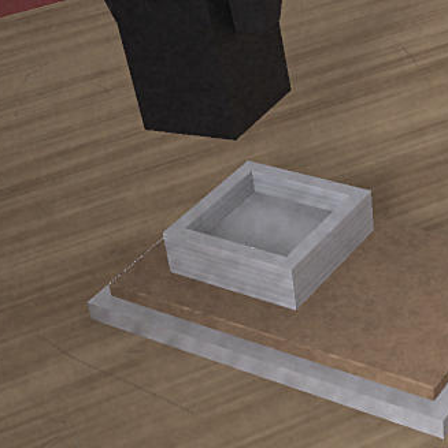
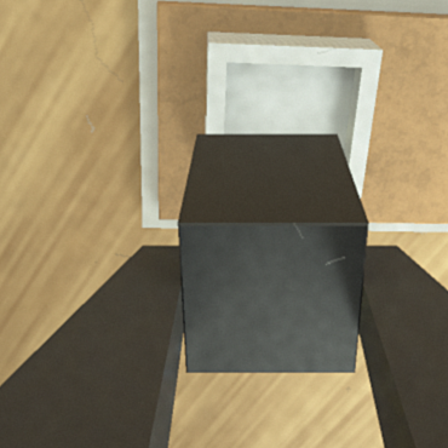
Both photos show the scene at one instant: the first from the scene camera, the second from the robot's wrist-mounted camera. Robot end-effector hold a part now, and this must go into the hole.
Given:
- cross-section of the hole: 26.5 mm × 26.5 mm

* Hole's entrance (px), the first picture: [268, 211]
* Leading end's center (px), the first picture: [218, 110]
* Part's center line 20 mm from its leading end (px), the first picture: [199, 20]
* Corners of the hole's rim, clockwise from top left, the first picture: [185, 228], [251, 170], [349, 195], [286, 256]
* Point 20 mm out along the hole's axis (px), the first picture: [257, 131]
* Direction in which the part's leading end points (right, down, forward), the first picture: [0.15, 0.80, 0.59]
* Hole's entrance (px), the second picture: [289, 130]
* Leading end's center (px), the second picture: [266, 196]
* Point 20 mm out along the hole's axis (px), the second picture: [304, 168]
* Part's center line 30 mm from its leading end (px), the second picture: [271, 295]
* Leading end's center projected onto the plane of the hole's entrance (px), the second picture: [254, 144]
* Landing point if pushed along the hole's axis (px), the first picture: [234, 211]
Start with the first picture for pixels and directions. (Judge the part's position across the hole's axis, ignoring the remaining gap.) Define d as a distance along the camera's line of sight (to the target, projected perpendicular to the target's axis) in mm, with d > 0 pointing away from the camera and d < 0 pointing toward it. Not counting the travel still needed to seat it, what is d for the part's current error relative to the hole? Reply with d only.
1.8
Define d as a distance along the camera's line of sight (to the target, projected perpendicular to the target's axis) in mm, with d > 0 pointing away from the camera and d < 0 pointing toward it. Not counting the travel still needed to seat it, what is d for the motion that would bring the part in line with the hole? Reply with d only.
-1.8
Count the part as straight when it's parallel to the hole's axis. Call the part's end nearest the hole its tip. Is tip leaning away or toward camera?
toward
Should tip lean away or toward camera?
away
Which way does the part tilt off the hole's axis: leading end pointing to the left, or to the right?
Right
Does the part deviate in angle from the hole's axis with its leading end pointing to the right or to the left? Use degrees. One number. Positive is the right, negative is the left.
4
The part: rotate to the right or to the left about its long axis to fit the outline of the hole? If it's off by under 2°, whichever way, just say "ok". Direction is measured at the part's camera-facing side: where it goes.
Left
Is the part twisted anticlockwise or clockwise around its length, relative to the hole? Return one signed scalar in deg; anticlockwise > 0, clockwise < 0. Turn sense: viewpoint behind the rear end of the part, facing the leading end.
3
